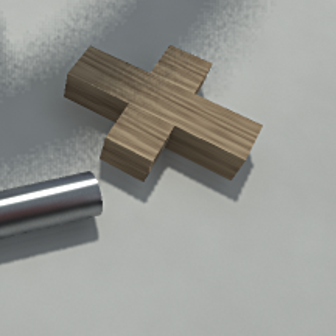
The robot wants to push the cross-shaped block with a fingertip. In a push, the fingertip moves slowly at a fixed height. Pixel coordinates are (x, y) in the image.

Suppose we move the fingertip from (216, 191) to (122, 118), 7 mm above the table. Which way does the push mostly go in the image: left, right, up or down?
left

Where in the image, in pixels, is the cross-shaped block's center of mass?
(157, 110)

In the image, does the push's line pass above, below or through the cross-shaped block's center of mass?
Below it

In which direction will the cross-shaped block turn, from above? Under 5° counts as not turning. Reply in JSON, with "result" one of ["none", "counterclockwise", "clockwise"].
{"result": "clockwise"}
